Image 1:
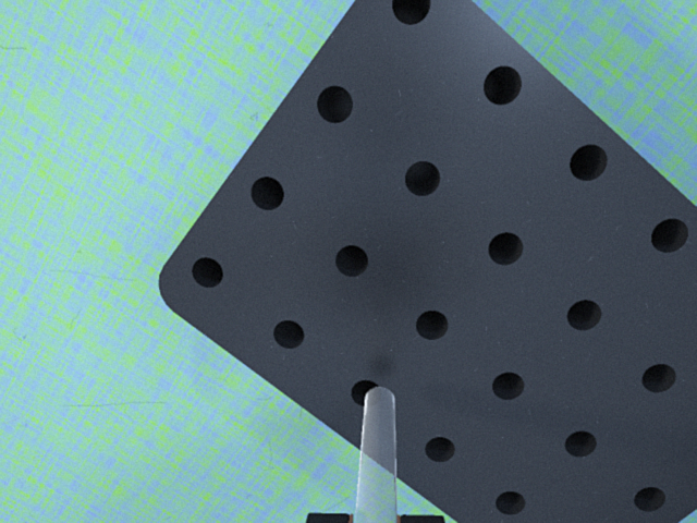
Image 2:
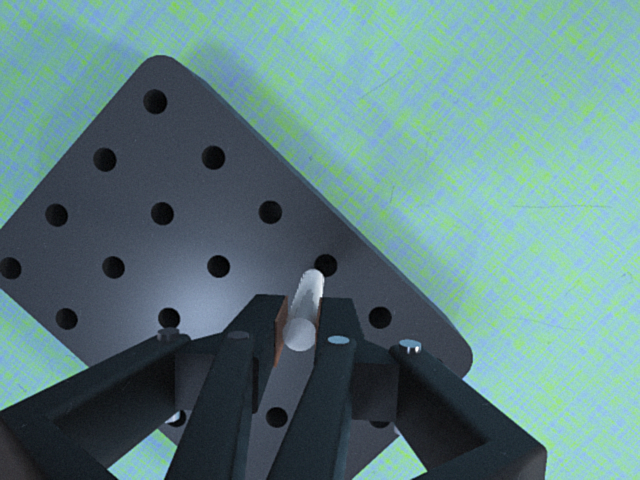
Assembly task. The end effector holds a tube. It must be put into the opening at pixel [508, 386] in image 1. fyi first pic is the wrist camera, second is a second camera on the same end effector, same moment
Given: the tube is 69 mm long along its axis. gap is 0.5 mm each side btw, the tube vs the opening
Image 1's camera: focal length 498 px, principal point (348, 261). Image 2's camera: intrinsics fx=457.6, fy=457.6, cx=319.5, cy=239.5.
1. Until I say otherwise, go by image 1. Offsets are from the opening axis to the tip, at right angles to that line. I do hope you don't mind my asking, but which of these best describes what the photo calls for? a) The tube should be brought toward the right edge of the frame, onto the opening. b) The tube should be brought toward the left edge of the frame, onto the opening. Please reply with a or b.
a
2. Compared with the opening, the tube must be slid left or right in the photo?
Right
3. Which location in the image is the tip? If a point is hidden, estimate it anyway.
(380, 398)
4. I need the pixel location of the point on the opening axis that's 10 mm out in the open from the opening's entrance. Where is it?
(515, 402)
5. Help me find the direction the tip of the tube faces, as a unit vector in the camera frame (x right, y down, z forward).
[0.08, -0.29, 0.96]
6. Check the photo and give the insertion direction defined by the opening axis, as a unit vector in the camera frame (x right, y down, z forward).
[0.08, -0.29, 0.96]
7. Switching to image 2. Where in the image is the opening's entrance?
(218, 266)
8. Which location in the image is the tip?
(312, 279)
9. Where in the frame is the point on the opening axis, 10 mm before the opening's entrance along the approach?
(212, 271)
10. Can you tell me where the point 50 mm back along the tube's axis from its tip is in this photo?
(304, 314)
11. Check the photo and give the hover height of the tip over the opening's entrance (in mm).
11 mm
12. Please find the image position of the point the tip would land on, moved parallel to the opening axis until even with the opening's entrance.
(313, 274)
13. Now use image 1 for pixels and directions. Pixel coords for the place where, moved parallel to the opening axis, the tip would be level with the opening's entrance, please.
(380, 382)
